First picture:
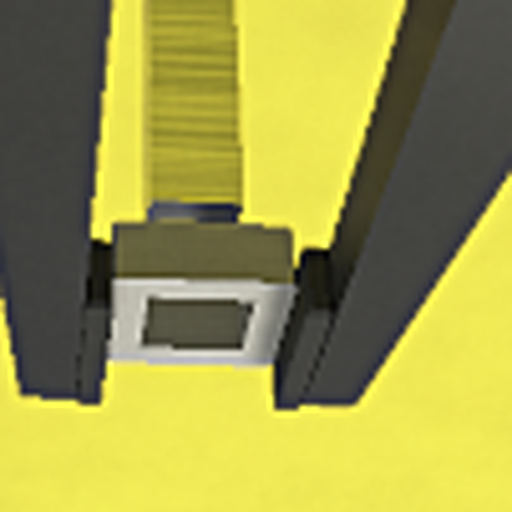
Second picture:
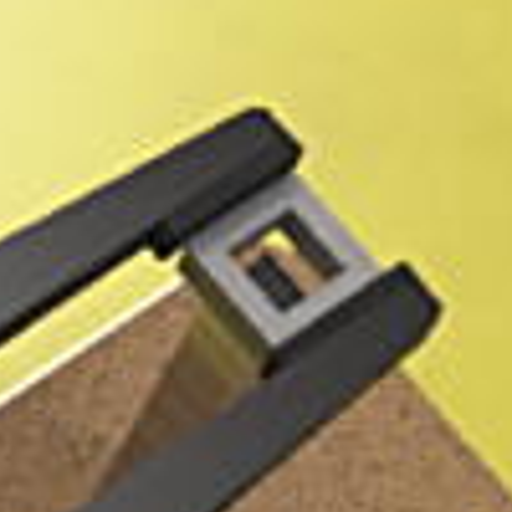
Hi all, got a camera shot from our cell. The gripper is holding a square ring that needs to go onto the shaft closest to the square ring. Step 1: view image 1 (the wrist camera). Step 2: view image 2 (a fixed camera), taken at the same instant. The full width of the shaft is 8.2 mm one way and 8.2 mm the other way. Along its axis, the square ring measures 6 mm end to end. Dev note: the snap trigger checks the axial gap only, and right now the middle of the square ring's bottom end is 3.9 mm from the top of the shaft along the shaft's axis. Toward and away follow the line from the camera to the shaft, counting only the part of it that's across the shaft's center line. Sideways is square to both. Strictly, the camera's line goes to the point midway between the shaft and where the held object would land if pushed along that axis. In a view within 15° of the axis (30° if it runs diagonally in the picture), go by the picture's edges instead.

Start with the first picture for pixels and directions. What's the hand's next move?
It's lined up and straight, so push it straight on.

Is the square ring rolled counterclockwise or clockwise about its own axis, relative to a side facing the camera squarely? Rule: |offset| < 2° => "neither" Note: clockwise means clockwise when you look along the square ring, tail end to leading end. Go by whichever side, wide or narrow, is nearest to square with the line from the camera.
clockwise
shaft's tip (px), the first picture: (192, 227)
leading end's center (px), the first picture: (194, 266)
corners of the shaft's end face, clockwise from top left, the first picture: (149, 200), (244, 204), (232, 252), (142, 248)
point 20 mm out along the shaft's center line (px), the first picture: (195, 433)
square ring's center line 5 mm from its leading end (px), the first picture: (196, 316)
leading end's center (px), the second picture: (273, 283)
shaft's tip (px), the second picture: (264, 300)
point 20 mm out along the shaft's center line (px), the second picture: (312, 221)
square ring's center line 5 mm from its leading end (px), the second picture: (284, 263)
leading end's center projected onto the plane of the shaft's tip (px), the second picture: (264, 298)
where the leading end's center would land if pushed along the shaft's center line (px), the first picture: (194, 228)
